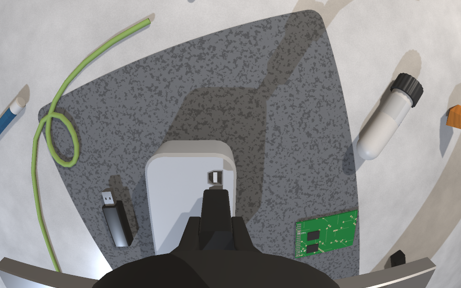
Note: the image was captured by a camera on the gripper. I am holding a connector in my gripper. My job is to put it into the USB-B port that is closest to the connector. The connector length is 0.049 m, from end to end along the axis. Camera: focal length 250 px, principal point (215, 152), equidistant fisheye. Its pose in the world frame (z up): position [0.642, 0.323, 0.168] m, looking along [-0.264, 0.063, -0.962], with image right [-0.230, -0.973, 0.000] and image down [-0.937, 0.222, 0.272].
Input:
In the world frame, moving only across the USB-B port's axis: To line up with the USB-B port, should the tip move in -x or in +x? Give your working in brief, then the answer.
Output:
Move right ≈ -0.4 mm, along [-0.23, -0.97, 0.00]
Move away from the camera ≈ -3.8 mm, along [-0.97, 0.23, 0.00]
x: -0.4 × -0.23 + -3.8 × -0.97 = 3.8 mm
Answer: +x

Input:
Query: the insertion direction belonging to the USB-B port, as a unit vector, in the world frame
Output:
[0.00, 0.00, -1.00]

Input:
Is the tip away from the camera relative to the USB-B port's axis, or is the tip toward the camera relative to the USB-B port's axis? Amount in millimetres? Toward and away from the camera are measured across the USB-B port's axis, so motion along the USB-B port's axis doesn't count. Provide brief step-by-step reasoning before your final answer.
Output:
Tip at (215, 192), USB-B port at (215, 178)
Gap along the axis ≈ 10.9 mm
Pushed straight in, it lands at (215, 184)
Its miss has a component of 6.1 px away from the camera
Scale that way ≈ 1.6 px/mm
Offset = 6.1 / 1.6 = 3.8 mm
Answer: Away, 3.8 mm

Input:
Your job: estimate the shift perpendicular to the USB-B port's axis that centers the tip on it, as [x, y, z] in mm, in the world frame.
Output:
[3.8, -0.5, 0.0]
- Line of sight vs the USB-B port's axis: 22 degrees
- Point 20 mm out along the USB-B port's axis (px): (215, 192)
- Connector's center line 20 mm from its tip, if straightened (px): (215, 209)
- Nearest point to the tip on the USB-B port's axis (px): (215, 185)
